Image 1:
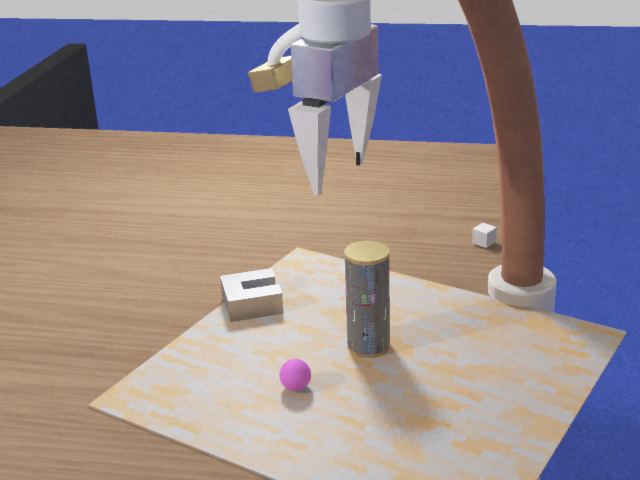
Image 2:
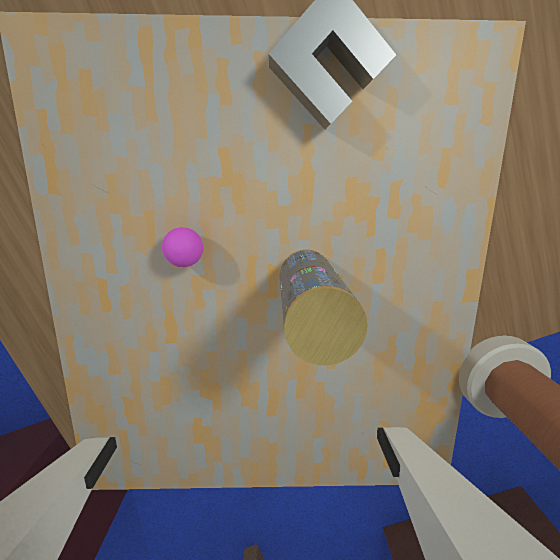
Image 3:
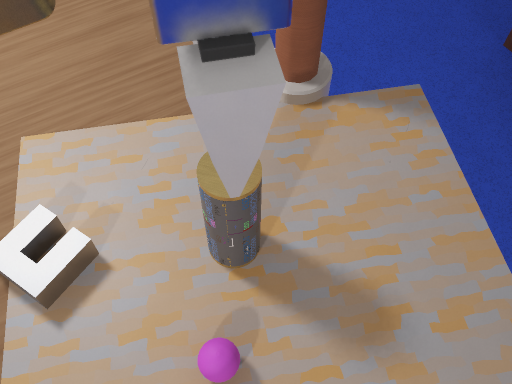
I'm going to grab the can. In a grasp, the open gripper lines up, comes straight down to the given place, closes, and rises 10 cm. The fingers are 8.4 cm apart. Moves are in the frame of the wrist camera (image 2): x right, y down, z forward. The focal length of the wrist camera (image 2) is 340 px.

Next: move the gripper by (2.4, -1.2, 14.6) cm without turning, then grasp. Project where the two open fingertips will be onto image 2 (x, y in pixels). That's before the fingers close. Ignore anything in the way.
(241, 332) and (353, 329)

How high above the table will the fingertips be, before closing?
9.8 cm

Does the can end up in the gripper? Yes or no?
No

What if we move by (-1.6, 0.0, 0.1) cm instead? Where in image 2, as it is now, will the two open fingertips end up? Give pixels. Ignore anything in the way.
(70, 440) and (328, 430)

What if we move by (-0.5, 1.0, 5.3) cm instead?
(158, 409) and (334, 403)
